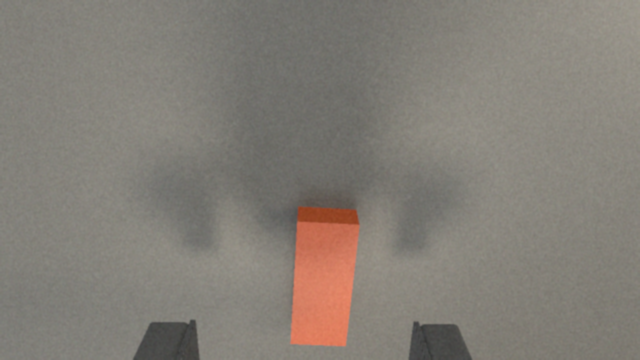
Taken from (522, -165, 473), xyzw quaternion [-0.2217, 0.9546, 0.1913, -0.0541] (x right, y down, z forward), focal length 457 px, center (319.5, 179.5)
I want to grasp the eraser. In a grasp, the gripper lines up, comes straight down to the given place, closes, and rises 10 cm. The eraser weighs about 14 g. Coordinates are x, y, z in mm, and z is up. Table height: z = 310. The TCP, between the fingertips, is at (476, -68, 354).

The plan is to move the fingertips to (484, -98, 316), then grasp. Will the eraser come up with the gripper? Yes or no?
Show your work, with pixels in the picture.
Open fingertips: (231, 204) and (414, 207)
Their height above the table: 6 mm
Way in: clear.
The fingers overlap it by 7 mm from their tips.
Width at the pads: 22 mm
Once gripped, the pads press on it head-on.
Weight: about 14 g
Center of mass: (322, 278), 28 mm horizontally from the middle of where it's gripped
The pads can hold that.
Answer: Yes

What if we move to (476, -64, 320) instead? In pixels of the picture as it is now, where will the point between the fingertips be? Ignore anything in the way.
(302, 285)

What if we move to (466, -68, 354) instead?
(333, 351)

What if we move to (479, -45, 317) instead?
(276, 312)
